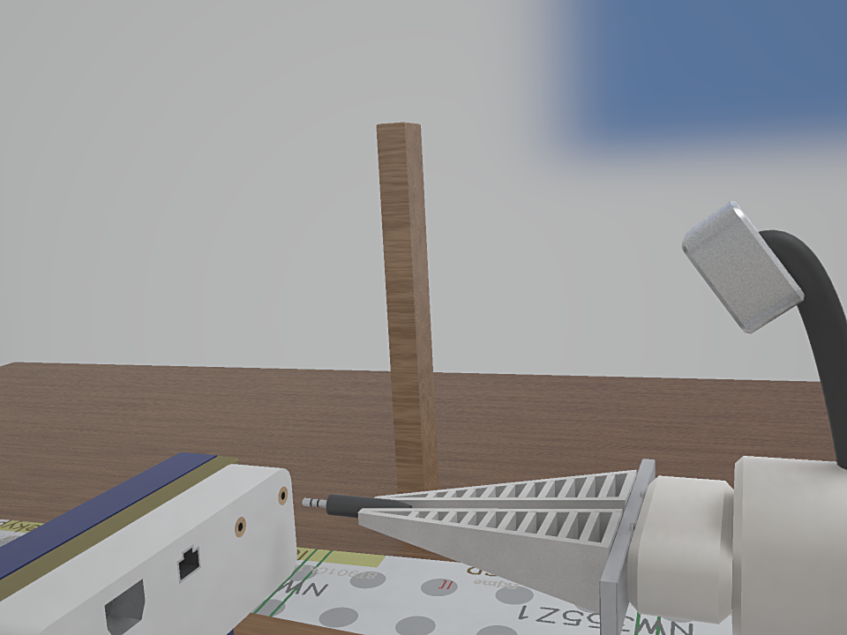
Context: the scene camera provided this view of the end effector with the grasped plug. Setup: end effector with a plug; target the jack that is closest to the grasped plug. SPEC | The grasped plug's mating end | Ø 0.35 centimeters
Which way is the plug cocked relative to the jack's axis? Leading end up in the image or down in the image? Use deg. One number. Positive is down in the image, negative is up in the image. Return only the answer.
0
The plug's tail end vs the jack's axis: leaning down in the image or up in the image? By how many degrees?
0°
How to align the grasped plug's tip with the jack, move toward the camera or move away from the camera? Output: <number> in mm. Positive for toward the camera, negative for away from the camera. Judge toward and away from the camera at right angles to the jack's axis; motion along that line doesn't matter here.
0.8
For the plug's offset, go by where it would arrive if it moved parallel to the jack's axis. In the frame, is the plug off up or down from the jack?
down
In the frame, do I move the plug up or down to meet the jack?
up
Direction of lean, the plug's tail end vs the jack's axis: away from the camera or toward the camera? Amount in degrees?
0°
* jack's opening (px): (283, 495)
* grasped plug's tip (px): (303, 501)
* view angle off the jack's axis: 61°
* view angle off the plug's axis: 62°
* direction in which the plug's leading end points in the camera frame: [-0.94, -0.01, 0.35]
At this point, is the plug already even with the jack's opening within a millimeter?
no
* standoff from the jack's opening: 10.4 mm
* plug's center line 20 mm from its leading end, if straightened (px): (342, 505)
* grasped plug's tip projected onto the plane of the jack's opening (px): (283, 499)
